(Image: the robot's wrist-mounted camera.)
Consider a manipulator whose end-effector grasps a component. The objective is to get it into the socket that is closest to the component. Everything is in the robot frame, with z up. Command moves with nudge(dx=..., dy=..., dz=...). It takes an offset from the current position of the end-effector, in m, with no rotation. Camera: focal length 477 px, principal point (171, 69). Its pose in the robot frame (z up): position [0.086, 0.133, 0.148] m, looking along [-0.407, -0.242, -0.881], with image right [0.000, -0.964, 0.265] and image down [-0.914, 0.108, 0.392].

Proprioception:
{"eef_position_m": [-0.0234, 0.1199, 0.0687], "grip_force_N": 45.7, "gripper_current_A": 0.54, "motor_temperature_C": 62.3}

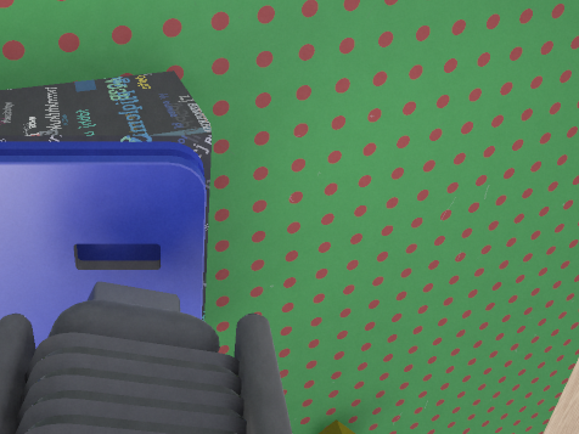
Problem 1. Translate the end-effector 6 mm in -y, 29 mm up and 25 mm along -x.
nudge(dx=-0.0250, dy=-0.0060, dz=0.0290)
